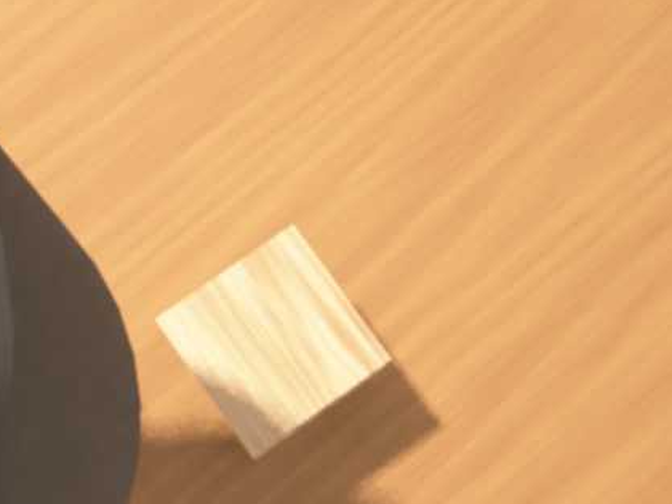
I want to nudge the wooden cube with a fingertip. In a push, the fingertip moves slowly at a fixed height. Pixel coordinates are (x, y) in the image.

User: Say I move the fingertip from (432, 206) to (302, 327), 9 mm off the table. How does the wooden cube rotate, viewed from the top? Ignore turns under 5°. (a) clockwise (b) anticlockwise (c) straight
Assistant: c
